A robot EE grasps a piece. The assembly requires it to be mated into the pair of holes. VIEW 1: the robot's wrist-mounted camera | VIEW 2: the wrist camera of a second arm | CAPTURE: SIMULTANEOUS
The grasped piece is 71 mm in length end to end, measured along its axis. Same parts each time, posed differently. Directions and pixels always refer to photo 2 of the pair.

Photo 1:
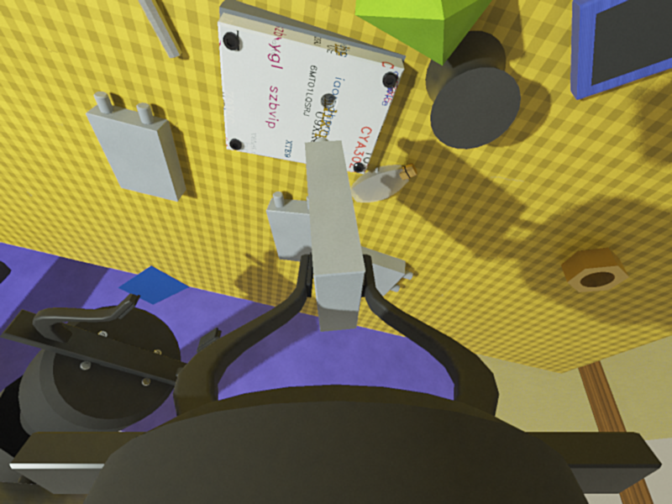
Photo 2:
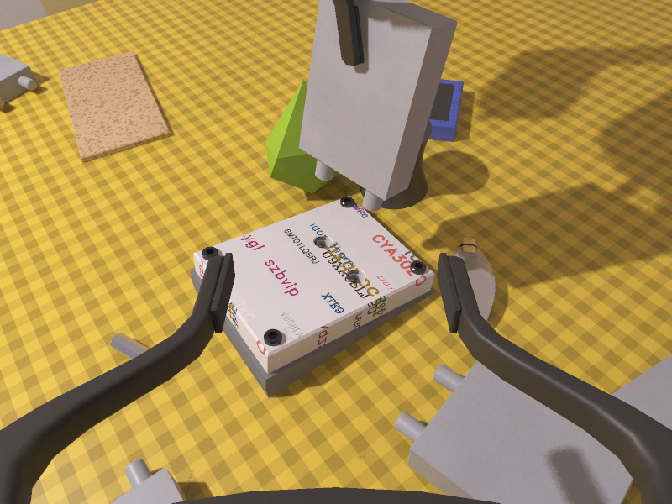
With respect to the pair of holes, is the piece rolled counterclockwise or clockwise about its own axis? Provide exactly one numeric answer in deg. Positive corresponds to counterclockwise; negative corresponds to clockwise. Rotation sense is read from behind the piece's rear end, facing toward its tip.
13
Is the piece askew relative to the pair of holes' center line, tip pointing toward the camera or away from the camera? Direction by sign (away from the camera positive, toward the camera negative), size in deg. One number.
-4
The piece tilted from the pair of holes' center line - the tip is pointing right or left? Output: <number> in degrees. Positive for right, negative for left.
-4
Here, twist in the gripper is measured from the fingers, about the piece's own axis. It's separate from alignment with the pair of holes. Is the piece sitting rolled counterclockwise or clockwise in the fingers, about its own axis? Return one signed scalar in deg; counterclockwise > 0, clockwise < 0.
0
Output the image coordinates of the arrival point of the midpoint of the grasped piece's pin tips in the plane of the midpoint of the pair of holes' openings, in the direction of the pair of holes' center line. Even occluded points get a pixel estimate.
[338, 257]
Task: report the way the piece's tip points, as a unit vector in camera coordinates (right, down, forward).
[-0.17, 0.76, 0.63]
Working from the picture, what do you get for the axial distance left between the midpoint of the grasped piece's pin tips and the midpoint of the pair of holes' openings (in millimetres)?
36.3 mm

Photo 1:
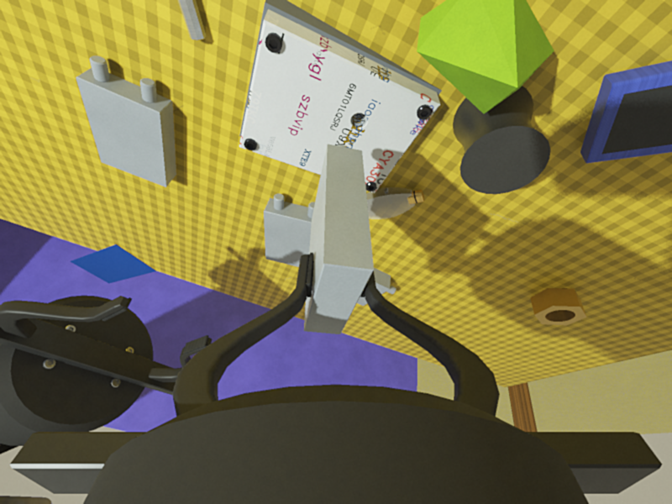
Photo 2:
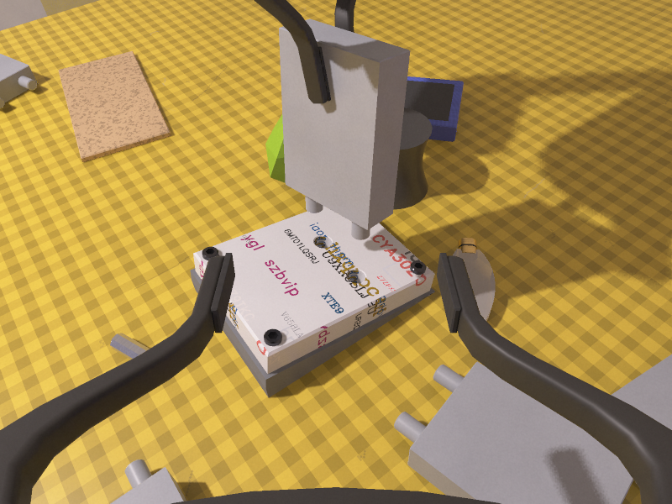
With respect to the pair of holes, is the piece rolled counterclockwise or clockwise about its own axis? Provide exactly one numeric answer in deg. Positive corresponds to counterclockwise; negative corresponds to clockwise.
11
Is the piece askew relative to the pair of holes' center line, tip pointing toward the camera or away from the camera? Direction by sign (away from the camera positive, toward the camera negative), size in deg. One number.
-4
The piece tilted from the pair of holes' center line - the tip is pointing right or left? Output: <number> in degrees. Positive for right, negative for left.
4
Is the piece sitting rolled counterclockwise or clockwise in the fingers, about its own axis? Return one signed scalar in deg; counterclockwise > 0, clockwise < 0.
-12
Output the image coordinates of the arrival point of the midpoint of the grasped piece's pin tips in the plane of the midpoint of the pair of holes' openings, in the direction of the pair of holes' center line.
[331, 267]
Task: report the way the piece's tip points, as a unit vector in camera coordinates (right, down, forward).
[-0.02, 0.78, 0.63]
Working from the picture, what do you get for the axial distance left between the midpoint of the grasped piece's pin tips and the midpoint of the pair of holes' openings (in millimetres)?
25.4 mm

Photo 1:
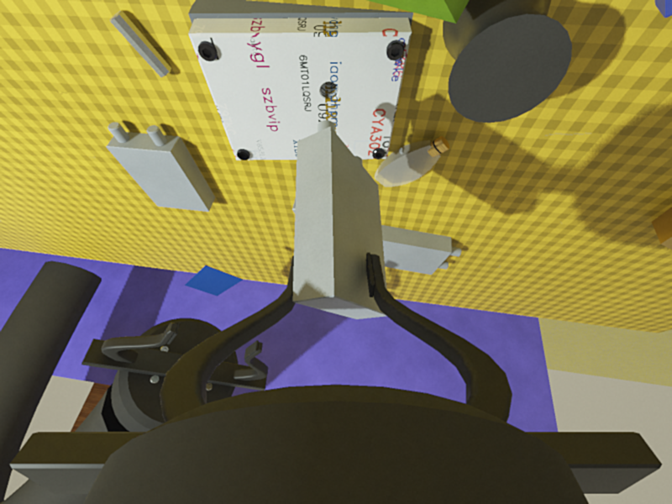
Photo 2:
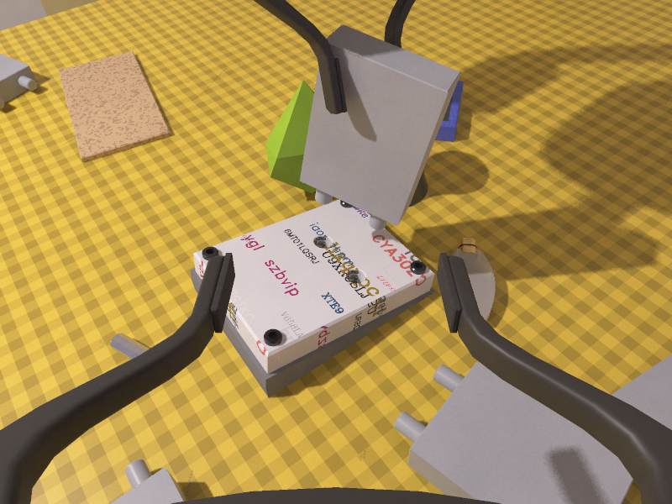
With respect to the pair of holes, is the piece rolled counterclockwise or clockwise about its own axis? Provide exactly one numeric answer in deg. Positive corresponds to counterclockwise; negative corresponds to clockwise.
30
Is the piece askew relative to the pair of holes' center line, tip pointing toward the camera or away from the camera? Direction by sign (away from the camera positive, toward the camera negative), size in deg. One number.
6
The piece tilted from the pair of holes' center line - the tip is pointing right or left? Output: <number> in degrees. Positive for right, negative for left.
-6
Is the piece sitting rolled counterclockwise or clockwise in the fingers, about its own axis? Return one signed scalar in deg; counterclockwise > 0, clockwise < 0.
30
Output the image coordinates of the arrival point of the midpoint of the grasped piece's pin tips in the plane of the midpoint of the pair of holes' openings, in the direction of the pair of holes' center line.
[344, 250]
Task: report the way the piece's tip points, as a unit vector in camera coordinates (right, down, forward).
[-0.17, 0.64, 0.75]
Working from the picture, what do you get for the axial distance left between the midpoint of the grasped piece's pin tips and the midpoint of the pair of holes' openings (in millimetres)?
22.1 mm

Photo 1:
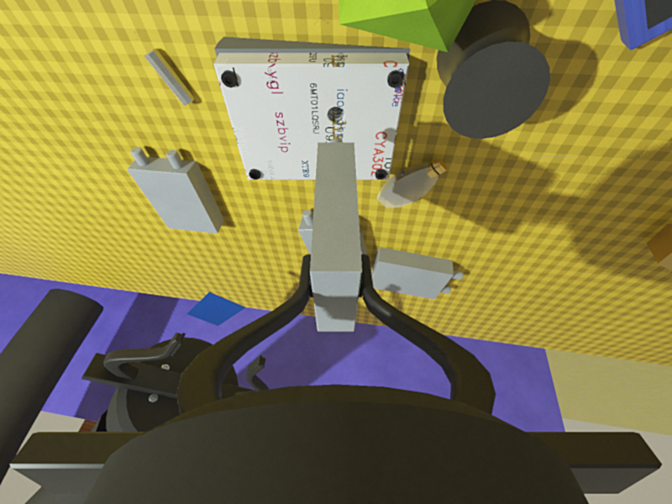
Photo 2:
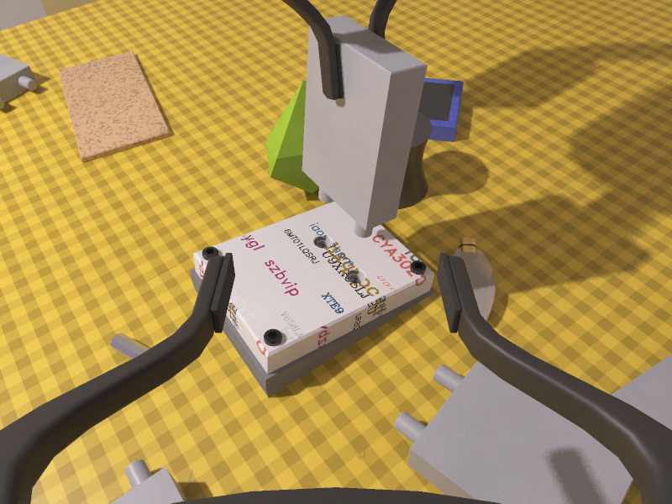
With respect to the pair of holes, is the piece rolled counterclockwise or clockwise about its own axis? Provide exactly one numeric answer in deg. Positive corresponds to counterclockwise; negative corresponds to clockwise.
0
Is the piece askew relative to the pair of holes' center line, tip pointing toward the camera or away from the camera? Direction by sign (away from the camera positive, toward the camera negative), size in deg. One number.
0
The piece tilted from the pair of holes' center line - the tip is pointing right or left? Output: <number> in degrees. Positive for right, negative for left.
0
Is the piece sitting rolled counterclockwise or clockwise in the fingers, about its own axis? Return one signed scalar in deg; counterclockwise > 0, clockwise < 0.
0
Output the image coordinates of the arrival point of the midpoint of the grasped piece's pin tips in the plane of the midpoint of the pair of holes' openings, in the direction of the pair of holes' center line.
[339, 258]
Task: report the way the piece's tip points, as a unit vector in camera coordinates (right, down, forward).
[-0.08, 0.73, 0.68]
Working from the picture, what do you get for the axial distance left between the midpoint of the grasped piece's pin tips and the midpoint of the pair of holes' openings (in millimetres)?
24.5 mm

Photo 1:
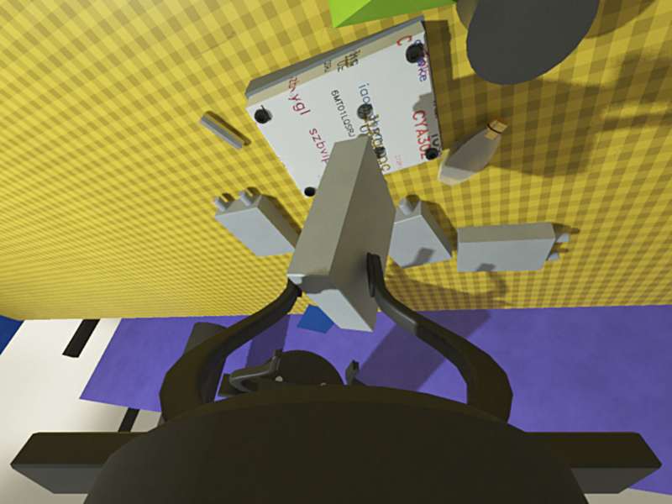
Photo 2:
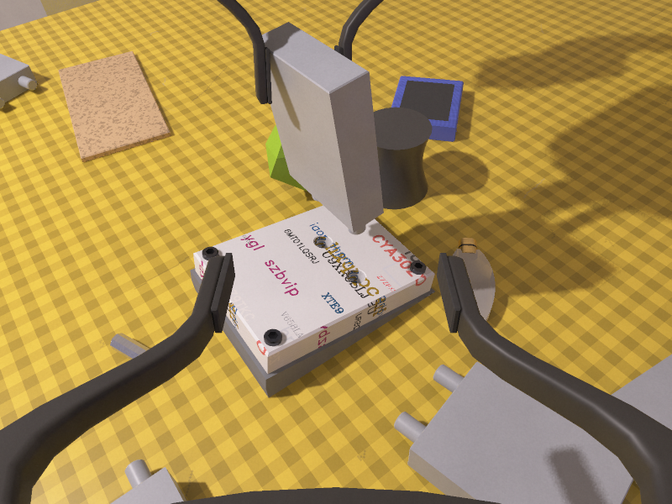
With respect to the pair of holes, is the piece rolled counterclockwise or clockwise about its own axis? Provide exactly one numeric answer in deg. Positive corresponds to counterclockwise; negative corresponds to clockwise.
1
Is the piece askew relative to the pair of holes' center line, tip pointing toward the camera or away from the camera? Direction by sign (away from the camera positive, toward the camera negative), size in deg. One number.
9
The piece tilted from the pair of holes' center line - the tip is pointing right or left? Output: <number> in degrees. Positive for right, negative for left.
12
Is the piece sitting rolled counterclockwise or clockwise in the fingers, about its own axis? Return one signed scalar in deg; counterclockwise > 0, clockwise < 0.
23
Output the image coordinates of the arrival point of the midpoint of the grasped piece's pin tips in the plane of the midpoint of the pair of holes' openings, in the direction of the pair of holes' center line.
[333, 255]
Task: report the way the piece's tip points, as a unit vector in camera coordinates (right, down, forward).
[0.14, 0.62, 0.77]
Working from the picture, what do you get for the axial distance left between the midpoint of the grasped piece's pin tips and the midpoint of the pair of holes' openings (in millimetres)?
24.8 mm
